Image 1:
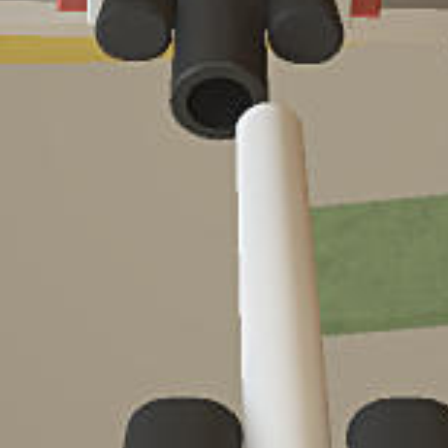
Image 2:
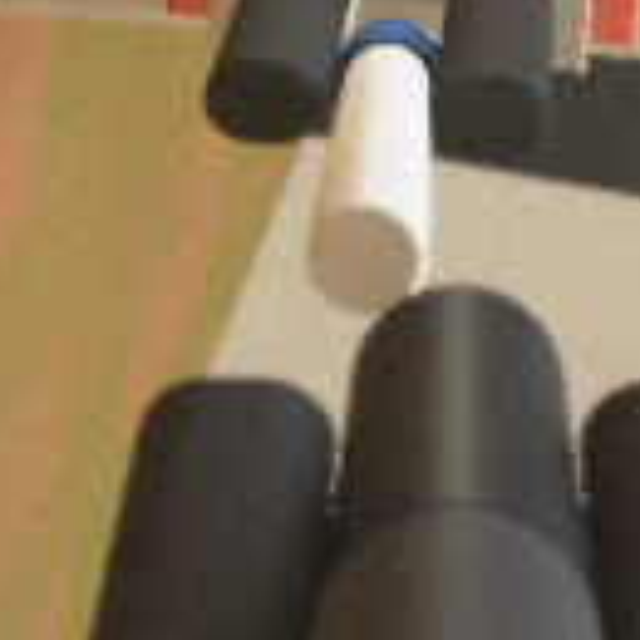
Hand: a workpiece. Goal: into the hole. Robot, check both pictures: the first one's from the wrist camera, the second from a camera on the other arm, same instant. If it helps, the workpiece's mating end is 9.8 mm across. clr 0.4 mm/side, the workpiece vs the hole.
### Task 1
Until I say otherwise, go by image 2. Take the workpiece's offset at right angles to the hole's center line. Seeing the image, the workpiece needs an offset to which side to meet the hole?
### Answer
The right
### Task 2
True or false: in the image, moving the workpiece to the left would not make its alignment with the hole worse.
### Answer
False
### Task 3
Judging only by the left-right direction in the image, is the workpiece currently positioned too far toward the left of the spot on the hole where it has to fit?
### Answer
Yes
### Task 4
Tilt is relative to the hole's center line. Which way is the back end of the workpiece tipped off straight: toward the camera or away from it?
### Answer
The back end is tipped away from the camera.
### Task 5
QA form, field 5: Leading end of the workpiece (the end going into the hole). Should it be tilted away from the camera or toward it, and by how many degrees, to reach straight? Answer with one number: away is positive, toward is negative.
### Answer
2°
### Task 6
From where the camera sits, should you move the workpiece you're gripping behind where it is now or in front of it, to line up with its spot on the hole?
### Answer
Behind
